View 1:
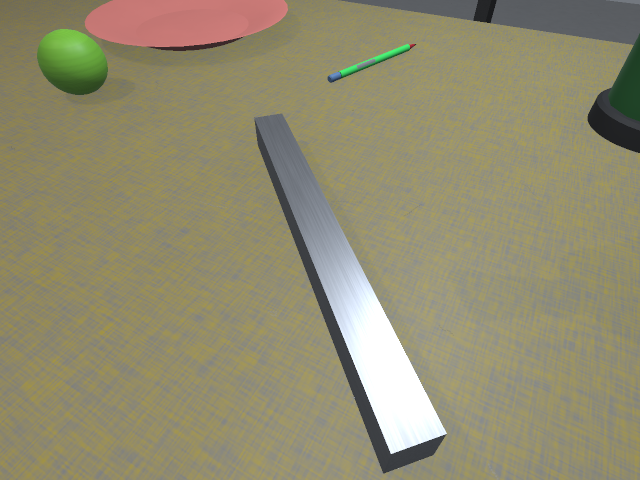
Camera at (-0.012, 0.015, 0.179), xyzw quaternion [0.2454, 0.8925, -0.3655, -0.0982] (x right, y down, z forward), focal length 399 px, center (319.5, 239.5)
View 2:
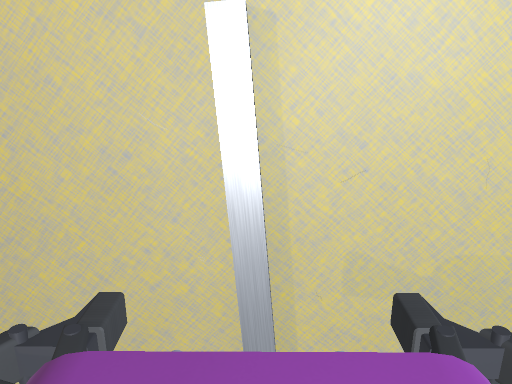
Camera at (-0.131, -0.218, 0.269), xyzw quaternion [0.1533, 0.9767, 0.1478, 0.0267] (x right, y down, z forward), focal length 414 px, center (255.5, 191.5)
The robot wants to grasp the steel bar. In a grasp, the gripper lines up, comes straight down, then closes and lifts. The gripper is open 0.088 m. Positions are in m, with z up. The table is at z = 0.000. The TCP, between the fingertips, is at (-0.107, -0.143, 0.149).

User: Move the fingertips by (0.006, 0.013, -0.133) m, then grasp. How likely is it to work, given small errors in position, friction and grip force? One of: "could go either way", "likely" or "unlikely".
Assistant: likely

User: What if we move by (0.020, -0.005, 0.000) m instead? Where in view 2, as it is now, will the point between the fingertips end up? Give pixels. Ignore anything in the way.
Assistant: (197, 310)

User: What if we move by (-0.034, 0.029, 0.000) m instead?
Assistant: (377, 352)

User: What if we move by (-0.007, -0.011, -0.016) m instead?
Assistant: (268, 252)

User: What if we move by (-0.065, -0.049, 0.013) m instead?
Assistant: (441, 111)

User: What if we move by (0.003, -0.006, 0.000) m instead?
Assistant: (244, 297)

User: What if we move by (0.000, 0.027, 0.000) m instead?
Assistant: (282, 373)

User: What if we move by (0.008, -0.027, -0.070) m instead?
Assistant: (224, 183)
